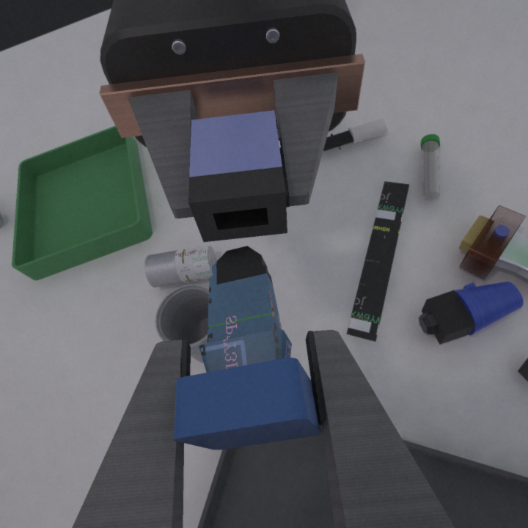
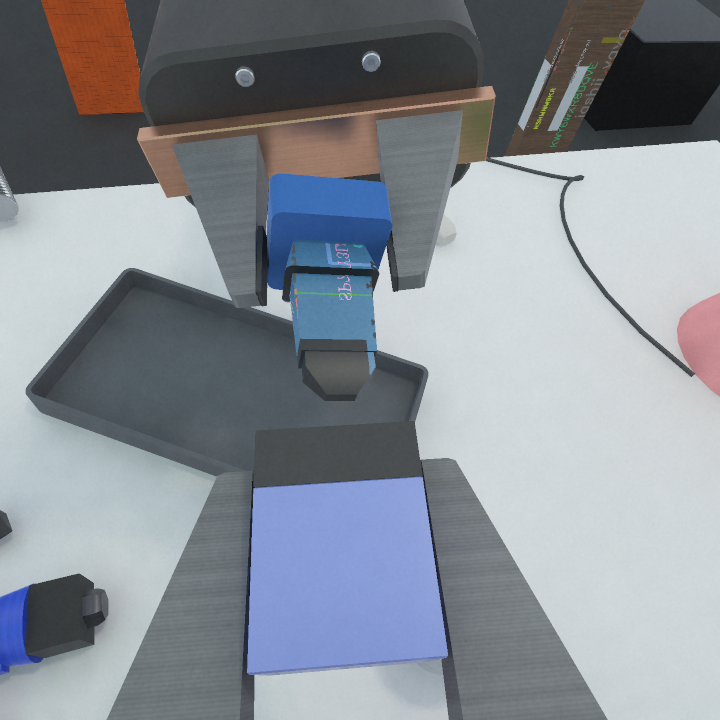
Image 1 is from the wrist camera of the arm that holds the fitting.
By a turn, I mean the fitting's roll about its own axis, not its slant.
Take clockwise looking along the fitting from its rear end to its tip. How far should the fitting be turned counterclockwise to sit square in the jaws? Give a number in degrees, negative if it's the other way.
-15
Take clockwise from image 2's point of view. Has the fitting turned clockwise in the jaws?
yes
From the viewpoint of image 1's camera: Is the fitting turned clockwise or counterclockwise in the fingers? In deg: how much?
15° counterclockwise
